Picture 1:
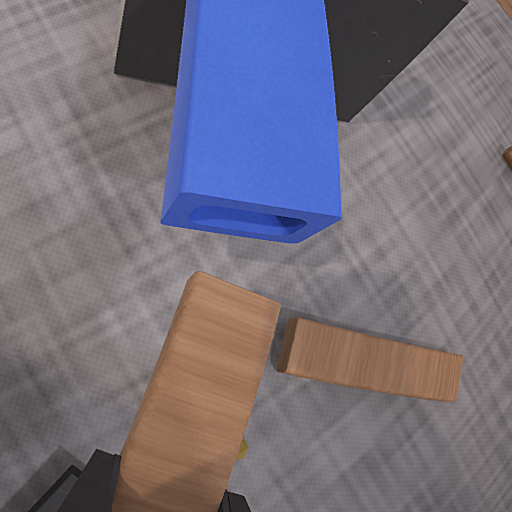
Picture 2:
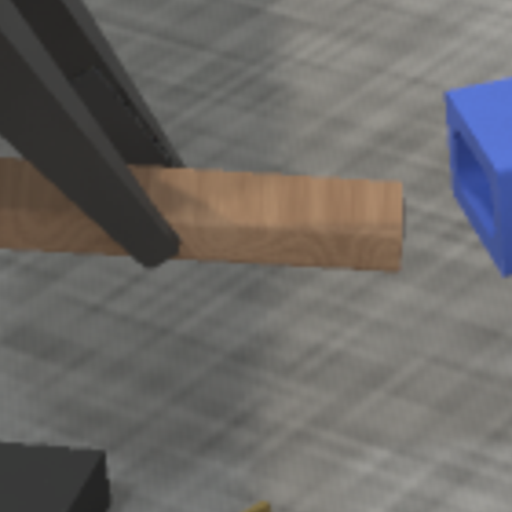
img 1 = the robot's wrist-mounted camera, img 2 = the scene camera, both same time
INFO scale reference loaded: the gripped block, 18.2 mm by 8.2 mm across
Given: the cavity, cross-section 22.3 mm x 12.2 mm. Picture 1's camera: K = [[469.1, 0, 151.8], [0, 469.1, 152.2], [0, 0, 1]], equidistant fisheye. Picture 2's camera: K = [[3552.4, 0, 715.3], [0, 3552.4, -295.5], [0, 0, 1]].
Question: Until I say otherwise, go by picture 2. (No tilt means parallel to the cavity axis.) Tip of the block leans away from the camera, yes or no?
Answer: No

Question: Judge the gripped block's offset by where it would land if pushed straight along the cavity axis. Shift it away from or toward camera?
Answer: Toward

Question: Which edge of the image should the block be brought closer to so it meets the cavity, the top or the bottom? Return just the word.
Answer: top

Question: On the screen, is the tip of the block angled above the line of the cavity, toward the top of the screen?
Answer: No

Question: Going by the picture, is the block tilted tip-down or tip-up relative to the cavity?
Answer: tip-down

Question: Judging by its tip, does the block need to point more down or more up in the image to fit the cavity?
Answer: up
